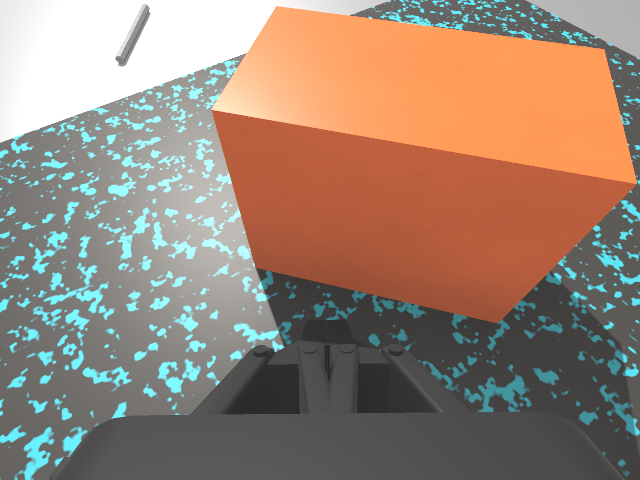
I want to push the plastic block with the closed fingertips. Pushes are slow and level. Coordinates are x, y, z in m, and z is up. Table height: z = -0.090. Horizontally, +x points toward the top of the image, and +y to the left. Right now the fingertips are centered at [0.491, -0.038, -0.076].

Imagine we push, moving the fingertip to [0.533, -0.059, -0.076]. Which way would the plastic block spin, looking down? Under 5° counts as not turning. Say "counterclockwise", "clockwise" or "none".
none
